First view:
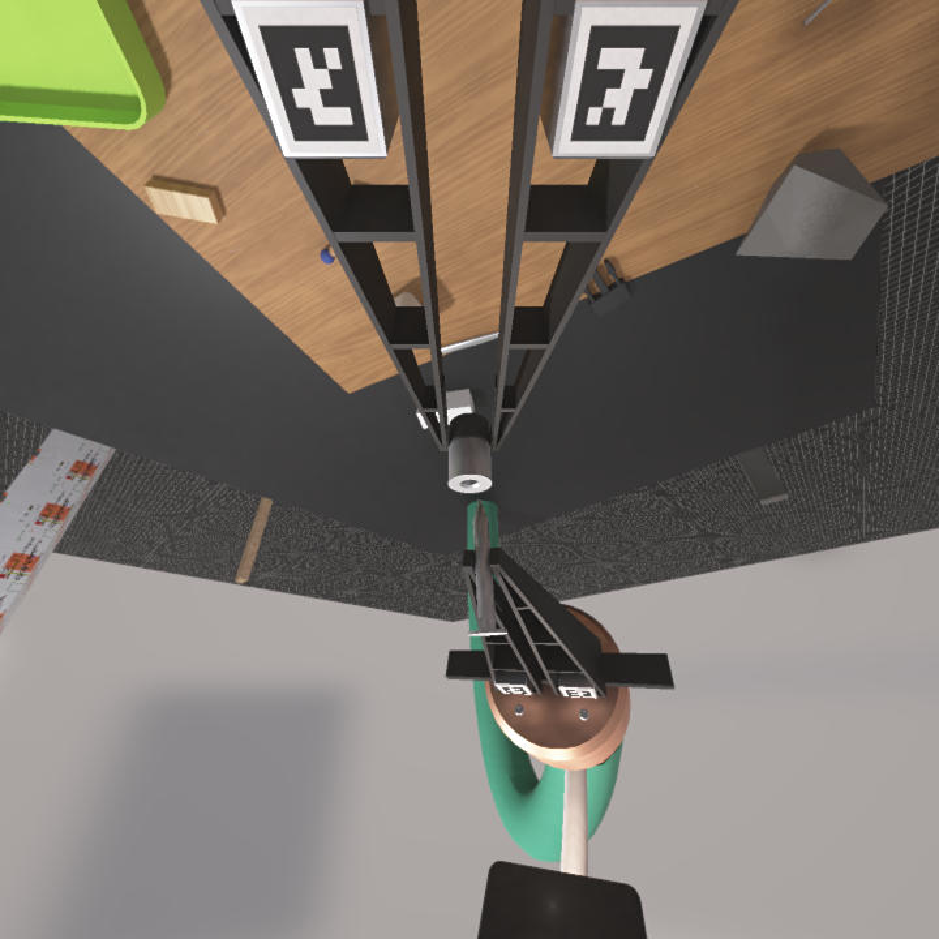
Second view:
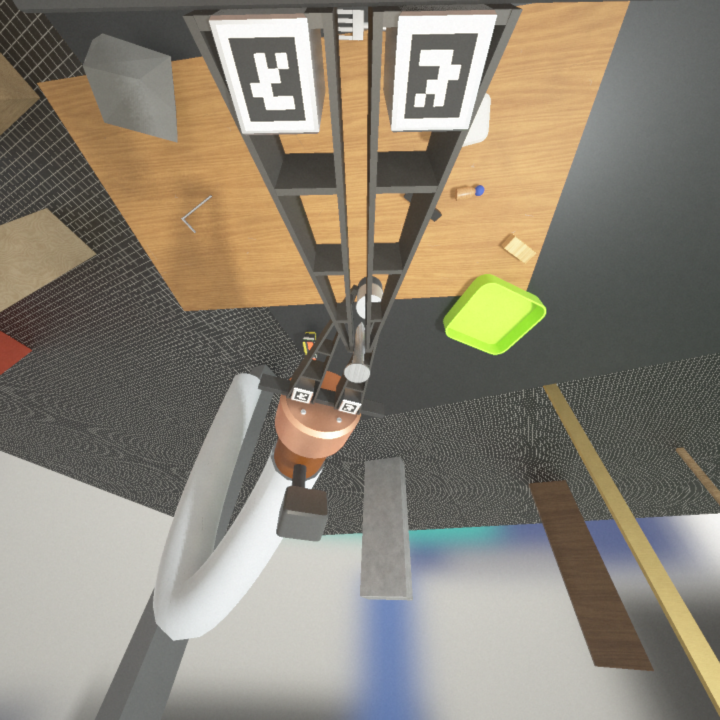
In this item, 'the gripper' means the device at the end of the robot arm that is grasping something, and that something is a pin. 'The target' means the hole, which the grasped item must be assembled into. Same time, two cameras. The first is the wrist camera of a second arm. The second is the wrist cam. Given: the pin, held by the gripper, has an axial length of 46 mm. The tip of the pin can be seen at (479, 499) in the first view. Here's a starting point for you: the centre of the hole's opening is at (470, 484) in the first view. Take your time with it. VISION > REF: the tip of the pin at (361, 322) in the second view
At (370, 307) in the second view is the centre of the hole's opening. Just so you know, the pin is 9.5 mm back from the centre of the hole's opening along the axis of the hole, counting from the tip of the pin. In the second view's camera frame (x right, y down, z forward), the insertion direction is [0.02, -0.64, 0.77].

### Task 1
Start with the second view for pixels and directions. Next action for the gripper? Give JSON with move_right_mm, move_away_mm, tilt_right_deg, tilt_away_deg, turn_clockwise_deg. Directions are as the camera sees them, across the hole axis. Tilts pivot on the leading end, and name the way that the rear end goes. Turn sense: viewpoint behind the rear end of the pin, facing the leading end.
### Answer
{"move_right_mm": 5.5, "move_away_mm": -5.0, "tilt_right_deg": 2, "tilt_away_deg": 0, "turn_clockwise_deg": 0}
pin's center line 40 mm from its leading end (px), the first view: (486, 614)
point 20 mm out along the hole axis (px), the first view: (470, 532)
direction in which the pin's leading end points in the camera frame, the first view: [-0.04, -0.88, 0.47]
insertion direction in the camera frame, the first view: [-0.01, -0.89, 0.46]
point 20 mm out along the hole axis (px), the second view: (370, 325)
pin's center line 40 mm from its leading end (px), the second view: (357, 365)
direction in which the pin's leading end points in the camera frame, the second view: [0.05, -0.64, 0.77]
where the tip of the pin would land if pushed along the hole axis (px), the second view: (361, 314)
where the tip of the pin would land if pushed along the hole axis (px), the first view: (478, 476)
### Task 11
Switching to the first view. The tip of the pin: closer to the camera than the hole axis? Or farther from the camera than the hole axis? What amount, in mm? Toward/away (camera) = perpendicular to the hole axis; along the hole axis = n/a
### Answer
closer, 6.5 mm
